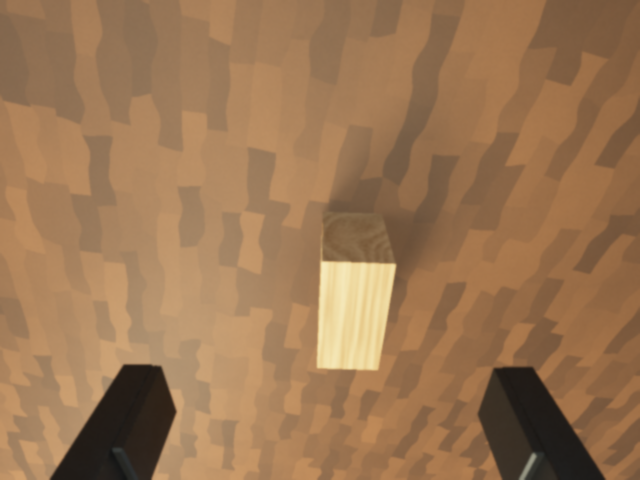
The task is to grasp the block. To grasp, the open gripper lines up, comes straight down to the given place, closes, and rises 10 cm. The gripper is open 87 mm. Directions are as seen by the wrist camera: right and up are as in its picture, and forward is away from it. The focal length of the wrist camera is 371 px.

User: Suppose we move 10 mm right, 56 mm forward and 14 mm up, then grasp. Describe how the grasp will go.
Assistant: It's held firmly, and lifts cleanly.
